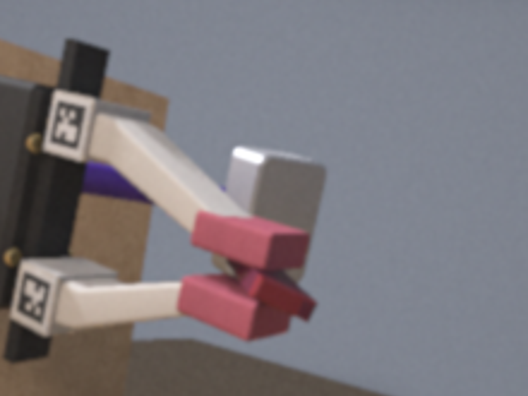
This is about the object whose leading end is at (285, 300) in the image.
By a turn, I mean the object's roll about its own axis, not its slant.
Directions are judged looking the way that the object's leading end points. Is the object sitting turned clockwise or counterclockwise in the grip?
counterclockwise
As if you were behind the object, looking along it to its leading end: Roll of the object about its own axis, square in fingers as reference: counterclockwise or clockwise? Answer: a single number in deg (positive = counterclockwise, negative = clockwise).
15
